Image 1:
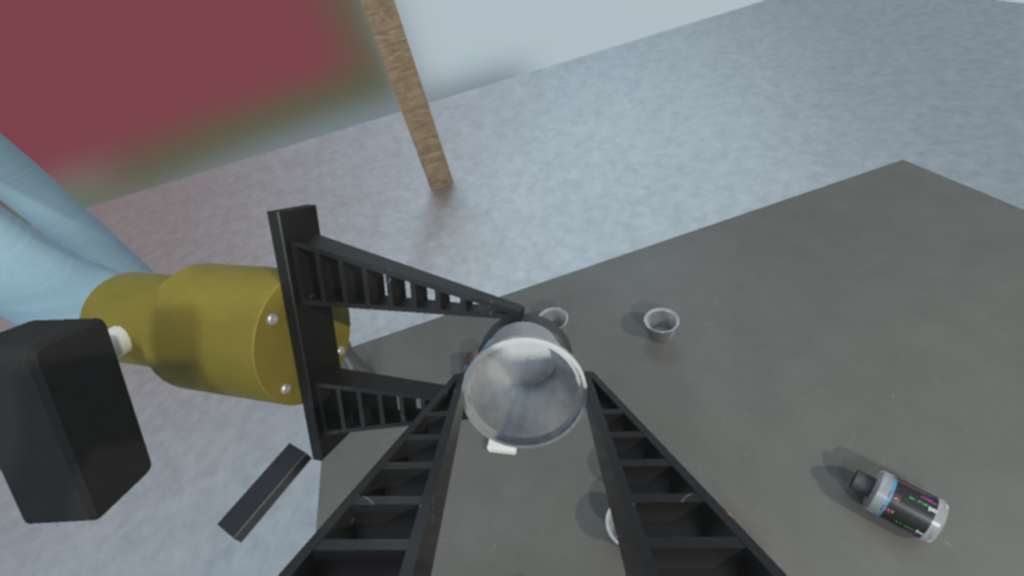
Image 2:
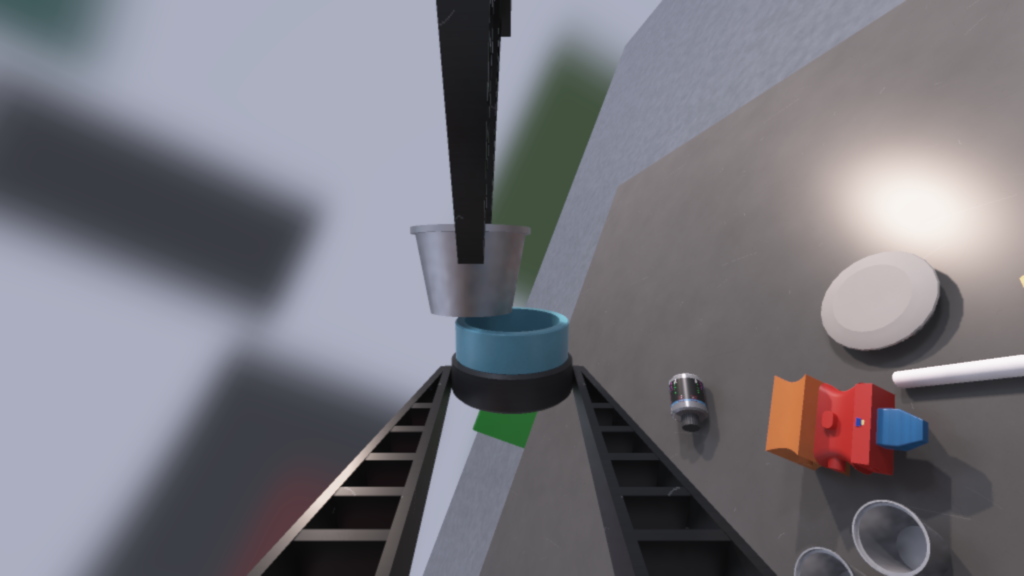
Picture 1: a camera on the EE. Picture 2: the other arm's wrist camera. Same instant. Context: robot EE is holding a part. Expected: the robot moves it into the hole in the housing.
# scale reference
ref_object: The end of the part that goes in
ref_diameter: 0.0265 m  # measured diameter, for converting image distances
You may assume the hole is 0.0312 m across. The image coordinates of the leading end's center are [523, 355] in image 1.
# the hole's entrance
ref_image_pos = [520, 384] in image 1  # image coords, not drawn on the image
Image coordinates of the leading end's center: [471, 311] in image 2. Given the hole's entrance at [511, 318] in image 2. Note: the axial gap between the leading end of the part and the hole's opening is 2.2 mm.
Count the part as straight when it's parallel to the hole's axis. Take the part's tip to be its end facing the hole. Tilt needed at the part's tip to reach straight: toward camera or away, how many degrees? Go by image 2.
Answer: Away, 6°
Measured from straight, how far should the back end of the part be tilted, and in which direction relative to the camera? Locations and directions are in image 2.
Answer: 6°, toward the camera
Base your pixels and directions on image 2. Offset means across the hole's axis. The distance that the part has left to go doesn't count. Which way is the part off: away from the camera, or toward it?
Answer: away
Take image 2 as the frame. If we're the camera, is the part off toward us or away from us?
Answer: away from us
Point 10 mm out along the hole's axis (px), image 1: [518, 398]
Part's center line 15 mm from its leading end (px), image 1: [523, 375]
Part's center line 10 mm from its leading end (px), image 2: [471, 281]
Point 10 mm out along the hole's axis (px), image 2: [511, 288]
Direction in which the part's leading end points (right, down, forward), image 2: [0.00, 1.00, 0.08]
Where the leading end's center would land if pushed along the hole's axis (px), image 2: [471, 318]
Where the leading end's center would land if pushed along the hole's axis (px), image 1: [523, 352]
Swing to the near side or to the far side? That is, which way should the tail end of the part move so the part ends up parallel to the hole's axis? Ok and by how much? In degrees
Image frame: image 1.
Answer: 1 deg to the far side
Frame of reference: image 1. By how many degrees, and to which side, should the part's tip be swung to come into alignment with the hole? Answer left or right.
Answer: 6 degrees, right
